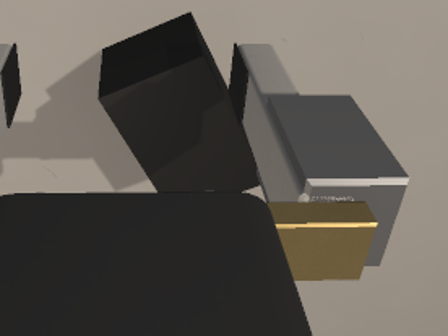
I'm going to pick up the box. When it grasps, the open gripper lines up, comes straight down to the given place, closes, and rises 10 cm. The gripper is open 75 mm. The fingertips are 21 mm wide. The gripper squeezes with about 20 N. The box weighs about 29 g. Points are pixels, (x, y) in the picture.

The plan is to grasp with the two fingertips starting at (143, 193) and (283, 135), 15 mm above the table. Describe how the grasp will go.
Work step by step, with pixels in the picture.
Way in: clear.
The fingers overlap it by 20 mm from their tips.
Width at the pads: 44 mm
Once gripped, the pads press on it head-on.
Weight: about 29 g
Center of mass: (181, 113), 34 mm horizontally from the middle of where it's gripped
The pads can hold that.
Answer: It's held firmly, and lifts cleanly.
